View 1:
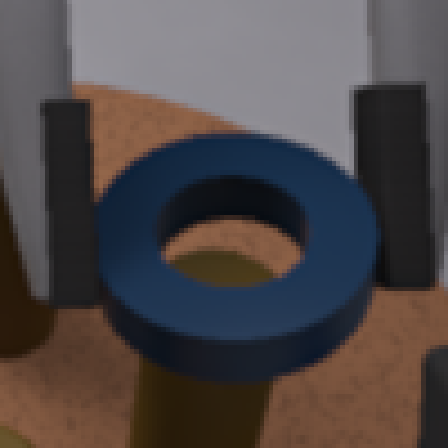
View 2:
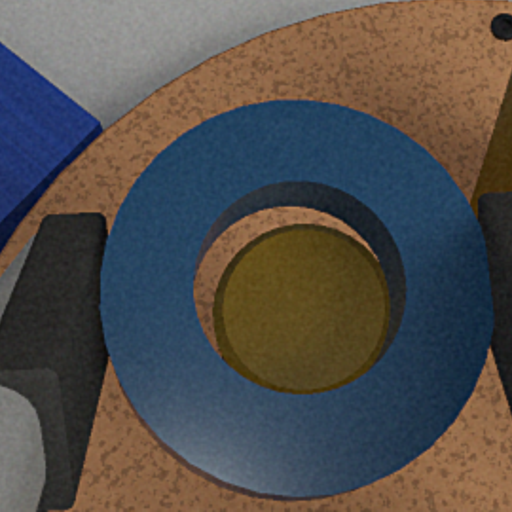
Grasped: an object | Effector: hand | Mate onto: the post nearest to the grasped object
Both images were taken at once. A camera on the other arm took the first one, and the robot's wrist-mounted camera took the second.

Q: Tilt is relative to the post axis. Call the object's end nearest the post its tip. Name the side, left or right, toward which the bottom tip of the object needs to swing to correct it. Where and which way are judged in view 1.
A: left

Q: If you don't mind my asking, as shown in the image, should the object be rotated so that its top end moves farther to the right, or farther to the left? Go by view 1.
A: Its top end should move 8° farther to the right.

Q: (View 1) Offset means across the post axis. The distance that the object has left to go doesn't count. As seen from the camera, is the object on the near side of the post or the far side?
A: far

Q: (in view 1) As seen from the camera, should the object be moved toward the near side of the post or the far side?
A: near

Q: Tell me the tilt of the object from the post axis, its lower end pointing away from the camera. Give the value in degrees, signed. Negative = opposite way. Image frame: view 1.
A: -2

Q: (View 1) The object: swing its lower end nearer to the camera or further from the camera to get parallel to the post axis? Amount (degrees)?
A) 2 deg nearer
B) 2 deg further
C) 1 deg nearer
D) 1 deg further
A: B
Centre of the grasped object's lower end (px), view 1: (232, 274)
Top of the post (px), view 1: (220, 298)
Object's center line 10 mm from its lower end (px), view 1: (231, 233)
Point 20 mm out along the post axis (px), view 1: (235, 223)
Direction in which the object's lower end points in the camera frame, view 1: [0.12, 0.72, 0.68]
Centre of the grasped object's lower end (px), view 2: (291, 302)
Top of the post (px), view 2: (303, 307)
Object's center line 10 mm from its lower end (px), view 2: (300, 285)
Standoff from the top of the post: 0.0054 m
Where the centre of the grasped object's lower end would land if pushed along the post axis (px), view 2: (292, 314)
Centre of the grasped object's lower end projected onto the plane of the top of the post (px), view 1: (228, 293)

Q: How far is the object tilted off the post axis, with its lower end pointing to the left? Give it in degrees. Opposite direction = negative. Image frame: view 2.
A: 7

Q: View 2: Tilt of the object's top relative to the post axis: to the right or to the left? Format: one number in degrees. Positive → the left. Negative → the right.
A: -7
